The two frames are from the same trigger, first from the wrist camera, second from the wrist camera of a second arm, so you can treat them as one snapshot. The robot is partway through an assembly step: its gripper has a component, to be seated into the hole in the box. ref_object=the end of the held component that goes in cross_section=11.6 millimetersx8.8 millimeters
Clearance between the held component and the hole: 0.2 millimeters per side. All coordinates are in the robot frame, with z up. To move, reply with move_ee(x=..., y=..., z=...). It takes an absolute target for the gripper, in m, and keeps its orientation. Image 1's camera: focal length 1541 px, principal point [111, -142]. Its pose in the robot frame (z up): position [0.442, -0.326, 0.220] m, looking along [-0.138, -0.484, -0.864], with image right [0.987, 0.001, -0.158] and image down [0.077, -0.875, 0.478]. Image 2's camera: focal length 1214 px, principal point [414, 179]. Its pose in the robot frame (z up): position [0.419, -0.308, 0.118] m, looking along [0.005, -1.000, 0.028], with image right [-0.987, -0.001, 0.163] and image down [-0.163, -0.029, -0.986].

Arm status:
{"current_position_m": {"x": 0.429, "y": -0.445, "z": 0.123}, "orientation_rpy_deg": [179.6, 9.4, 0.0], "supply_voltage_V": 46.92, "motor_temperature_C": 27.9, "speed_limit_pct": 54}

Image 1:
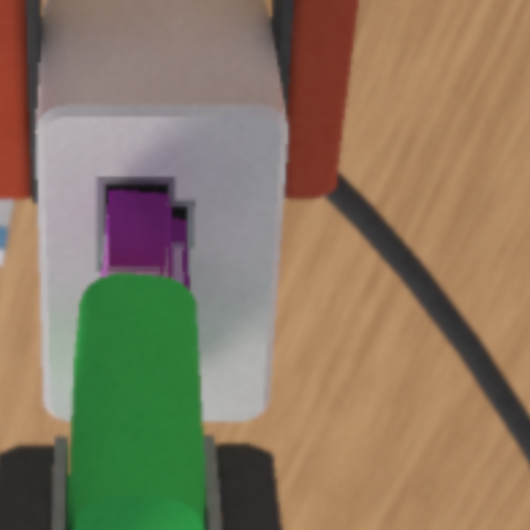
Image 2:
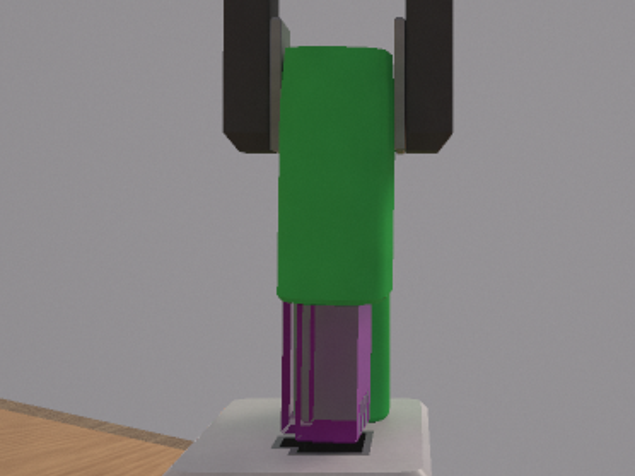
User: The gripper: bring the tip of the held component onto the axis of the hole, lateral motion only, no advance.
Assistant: move_ee(x=0.429, y=-0.445, z=0.123)
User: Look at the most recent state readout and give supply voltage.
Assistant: 46.92 V
